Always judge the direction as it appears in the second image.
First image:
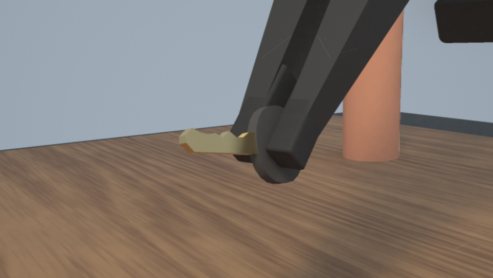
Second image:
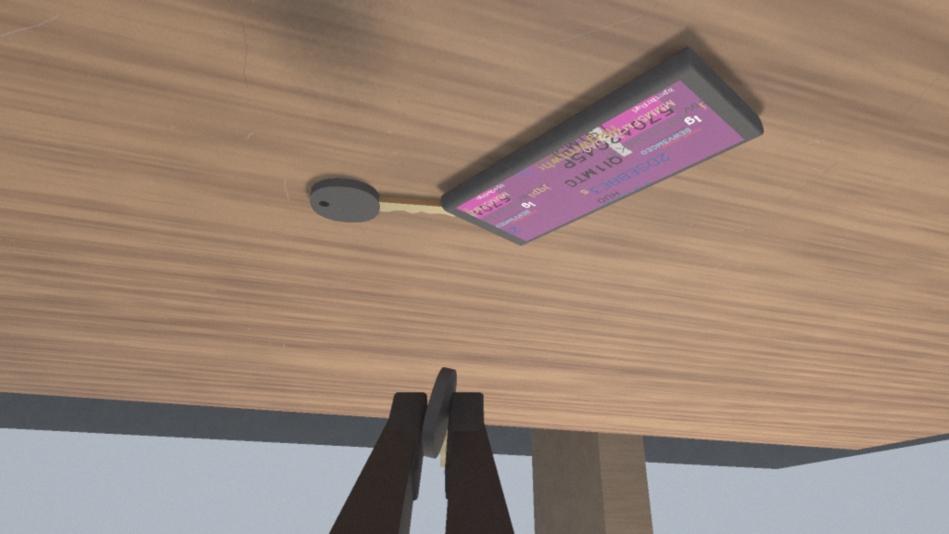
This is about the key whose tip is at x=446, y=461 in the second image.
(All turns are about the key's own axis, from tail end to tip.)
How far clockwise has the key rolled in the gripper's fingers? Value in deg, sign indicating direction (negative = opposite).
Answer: 14

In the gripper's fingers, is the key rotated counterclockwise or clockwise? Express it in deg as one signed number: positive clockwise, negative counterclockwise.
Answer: 14
